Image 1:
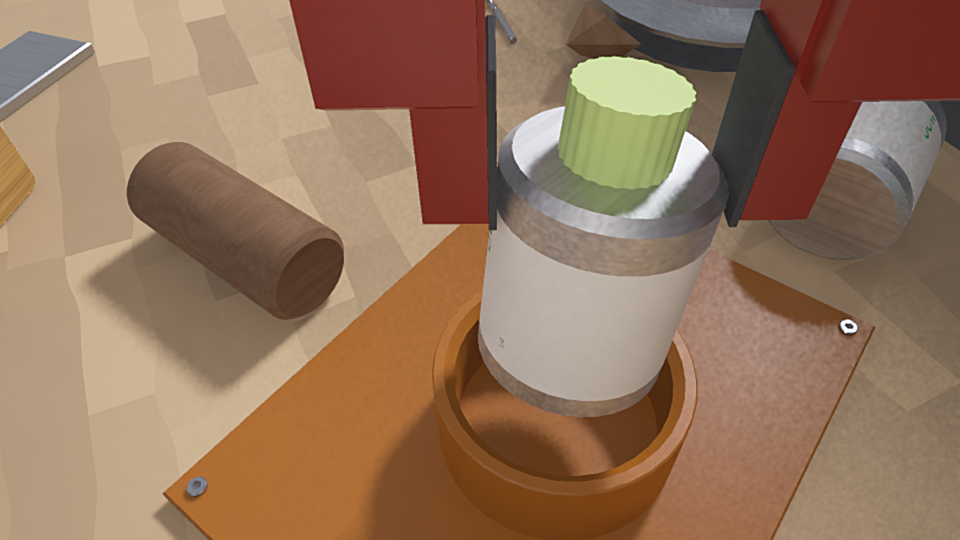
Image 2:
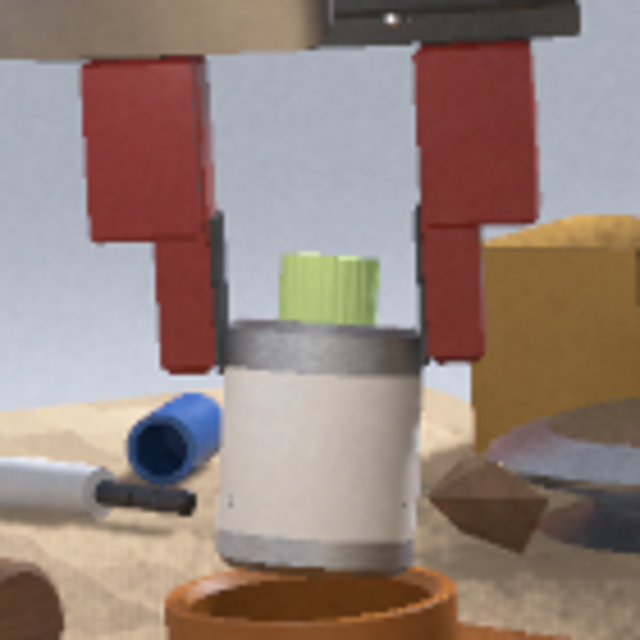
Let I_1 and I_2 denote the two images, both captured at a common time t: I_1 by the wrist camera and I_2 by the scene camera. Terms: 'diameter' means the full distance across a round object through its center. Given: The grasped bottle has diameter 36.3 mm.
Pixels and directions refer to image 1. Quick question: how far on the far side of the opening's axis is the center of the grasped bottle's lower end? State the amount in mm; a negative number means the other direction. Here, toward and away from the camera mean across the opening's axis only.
2
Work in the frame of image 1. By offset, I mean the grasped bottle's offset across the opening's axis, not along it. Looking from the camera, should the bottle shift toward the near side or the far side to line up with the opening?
Near side
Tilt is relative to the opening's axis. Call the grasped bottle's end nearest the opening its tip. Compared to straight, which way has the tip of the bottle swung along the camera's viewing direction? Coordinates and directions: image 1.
Toward the camera
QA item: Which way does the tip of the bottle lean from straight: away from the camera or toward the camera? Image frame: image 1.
The tip leans 8° toward the camera.
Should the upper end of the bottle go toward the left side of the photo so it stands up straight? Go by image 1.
Yes
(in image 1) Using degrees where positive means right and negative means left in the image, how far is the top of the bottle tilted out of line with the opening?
4°
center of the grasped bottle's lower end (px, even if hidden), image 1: (567, 348)
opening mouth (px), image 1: (563, 367)
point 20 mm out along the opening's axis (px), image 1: (571, 306)
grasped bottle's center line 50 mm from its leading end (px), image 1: (621, 128)
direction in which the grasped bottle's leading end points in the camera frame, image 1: [-0.08, 0.74, 0.67]
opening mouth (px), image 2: (309, 591)
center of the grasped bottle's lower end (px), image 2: (313, 568)
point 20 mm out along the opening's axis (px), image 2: (303, 483)
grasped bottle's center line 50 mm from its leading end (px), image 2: (328, 295)
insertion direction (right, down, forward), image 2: [0.06, 1.00, 0.06]
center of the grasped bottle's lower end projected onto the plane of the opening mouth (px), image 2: (314, 588)
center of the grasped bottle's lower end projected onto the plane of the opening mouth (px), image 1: (565, 358)
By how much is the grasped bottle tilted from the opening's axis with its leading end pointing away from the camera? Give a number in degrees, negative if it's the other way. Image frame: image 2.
-6
